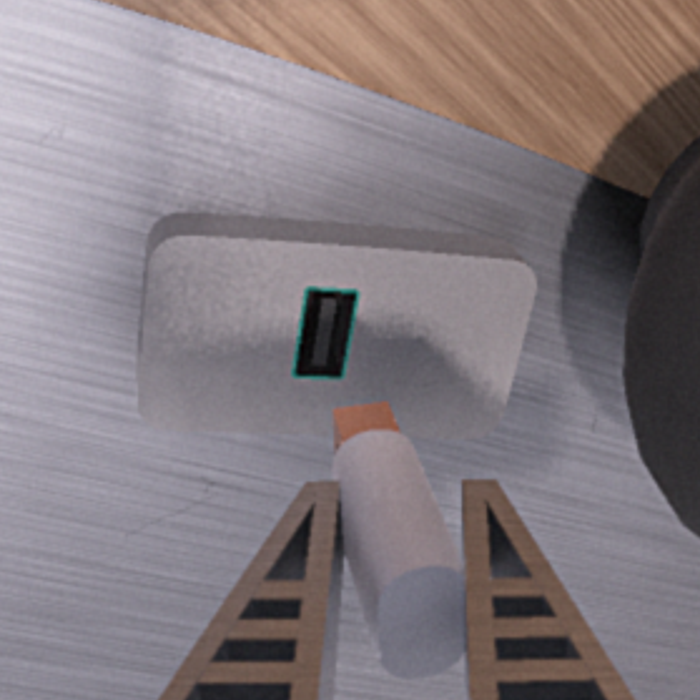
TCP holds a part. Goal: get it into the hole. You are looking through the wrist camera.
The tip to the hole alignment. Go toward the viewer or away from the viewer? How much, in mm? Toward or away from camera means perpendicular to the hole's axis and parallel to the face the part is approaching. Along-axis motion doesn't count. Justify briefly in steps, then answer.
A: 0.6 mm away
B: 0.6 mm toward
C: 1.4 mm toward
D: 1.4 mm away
Tip at [361, 450], hole at [325, 334]
Gap along the axis ≈ 37.4 mm
Pushed straight in, it lands at [317, 329]
Its miss has a component of 7.4 px toward the viewer
Scale that way ≈ 5.19 px/mm
Offset = 7.4 / 5.19 = 1.4 mm
So: D
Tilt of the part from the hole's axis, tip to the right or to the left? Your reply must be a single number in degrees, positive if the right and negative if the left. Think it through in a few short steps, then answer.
Tip at [361, 450]
30 mm back along its center line: [411, 590]
If it were straight, that would be at [412, 586]
The difference has a component of 2.2 px to the left
At about 8.31 px/mm, that's 2.2 / 8.31 = 0.3 mm
Its rear end leans asin(0.3 / 30) = 1° that way, so its tip points to the right
So: +1
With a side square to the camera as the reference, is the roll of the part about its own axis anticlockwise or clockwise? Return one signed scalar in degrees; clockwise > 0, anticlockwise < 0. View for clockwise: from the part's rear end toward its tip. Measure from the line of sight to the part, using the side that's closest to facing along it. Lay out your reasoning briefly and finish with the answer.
Across its tip, its midline runs from [334, 454] to [388, 446]
Square to the camera, that would run from [335, 460] to [387, 441]
So it's rolled about 14° clockwise
So: +14
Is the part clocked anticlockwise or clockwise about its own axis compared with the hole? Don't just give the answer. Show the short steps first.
Across its tip, its midline runs from [334, 454] to [388, 446]
Matched to the hole, that would run from [334, 450] to [388, 451]
So it's rolled about 12° anticlockwise
So: Anticlockwise
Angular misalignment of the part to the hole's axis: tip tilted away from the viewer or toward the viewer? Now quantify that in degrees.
1 degree toward
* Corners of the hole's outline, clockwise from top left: [307, 289], [357, 292], [341, 377], [294, 375]
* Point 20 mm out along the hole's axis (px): [347, 394]
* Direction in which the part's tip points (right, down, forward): [-0.27, -0.60, 0.75]
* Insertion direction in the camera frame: [-0.27, -0.58, 0.76]
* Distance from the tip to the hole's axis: 1.7 mm
